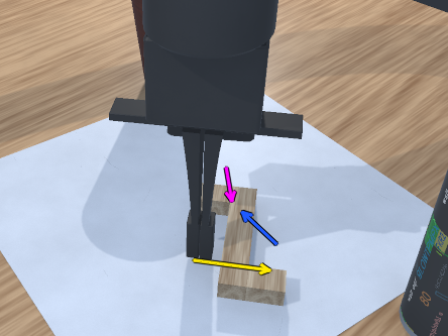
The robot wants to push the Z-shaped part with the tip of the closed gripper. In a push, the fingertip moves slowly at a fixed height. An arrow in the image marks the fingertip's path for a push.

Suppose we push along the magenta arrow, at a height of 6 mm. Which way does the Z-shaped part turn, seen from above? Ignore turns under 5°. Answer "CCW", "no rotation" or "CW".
no rotation
